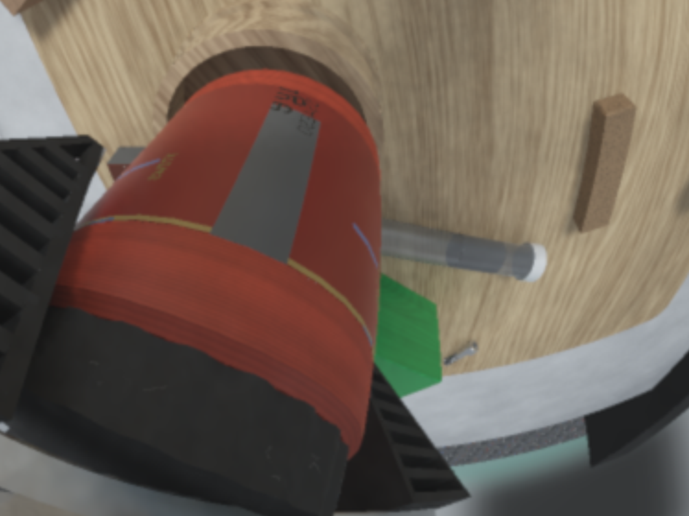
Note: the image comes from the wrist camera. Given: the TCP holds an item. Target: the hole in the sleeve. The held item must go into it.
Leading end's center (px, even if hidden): [271, 168]
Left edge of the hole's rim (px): [166, 120]

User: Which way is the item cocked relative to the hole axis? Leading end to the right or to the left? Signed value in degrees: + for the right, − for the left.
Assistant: 4.9

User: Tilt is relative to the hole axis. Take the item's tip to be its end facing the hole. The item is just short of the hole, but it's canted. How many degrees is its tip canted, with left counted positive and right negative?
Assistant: -4.9°

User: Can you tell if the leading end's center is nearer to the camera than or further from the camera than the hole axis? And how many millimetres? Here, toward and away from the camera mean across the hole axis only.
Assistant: Further, 1.5 mm

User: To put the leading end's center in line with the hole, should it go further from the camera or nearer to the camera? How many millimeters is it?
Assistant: Nearer, 1.5 mm
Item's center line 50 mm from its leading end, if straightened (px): [234, 318]
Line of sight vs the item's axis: 35.4 degrees

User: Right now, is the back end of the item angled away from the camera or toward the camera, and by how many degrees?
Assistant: Toward the camera, 4.0 degrees

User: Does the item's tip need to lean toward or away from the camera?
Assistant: It needs to lean toward the camera.
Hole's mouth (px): [264, 142]
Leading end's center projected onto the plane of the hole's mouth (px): [275, 149]
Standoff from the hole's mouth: 9.7 mm
